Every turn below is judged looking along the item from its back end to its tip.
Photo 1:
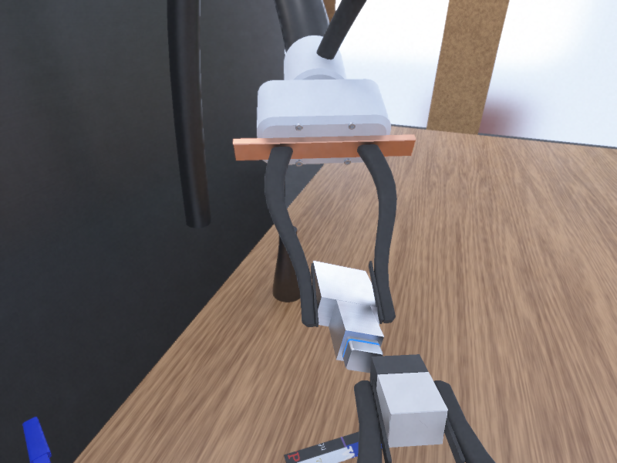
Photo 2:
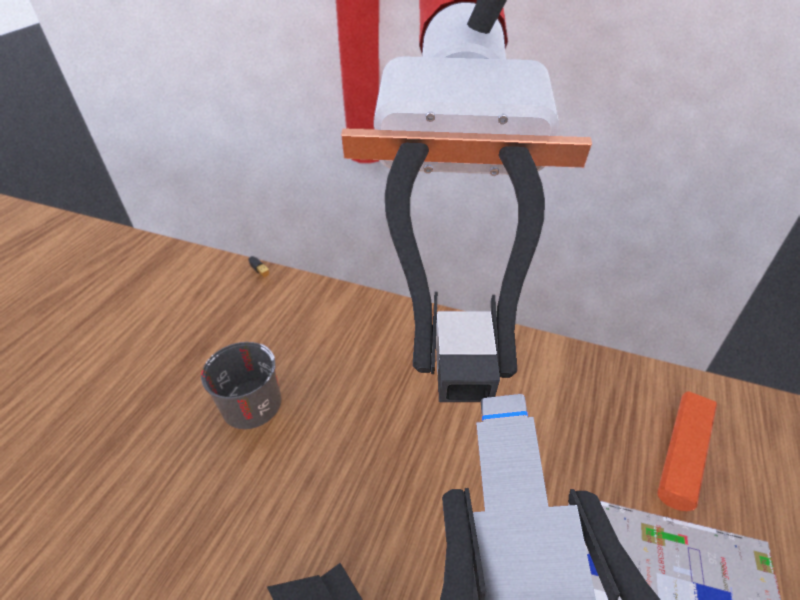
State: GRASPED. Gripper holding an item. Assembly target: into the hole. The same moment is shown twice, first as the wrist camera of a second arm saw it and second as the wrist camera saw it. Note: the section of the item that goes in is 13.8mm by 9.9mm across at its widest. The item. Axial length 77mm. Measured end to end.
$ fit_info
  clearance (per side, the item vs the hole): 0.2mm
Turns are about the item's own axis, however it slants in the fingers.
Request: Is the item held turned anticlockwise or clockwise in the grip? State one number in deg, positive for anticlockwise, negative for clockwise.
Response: 15

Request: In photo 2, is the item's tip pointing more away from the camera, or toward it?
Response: away
